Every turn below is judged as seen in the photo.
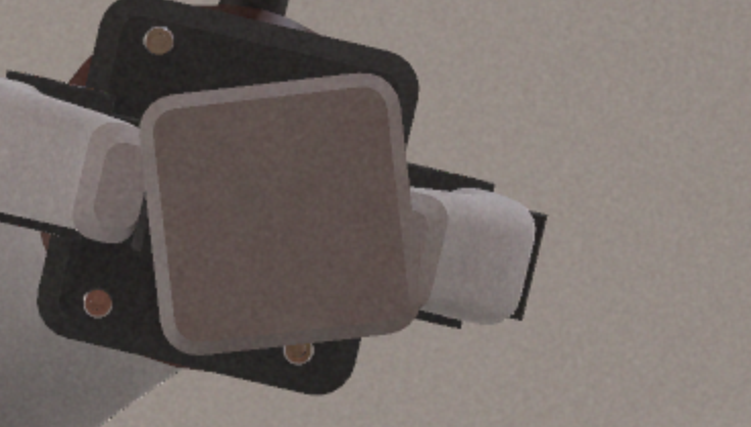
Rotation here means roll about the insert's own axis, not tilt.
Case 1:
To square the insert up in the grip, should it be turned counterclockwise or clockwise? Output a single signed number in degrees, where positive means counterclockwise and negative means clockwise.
-20
